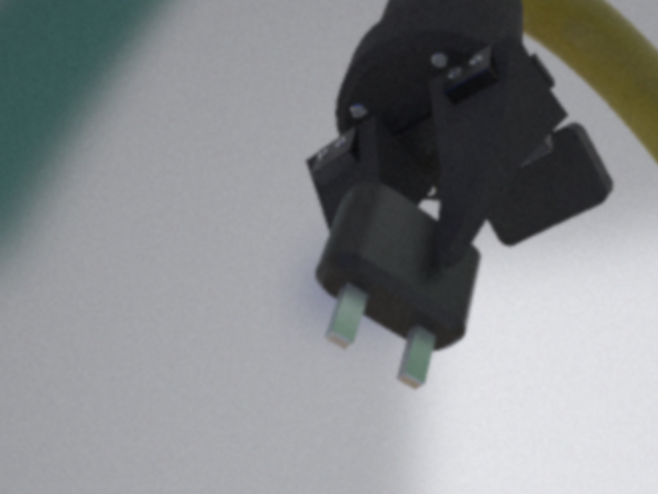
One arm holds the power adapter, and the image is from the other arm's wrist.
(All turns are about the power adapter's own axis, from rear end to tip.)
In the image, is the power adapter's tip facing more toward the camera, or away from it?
Toward
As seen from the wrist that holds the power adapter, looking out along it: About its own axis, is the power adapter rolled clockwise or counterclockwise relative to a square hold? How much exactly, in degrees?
Clockwise, 16°
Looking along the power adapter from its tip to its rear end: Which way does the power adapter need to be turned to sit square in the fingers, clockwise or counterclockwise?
Clockwise
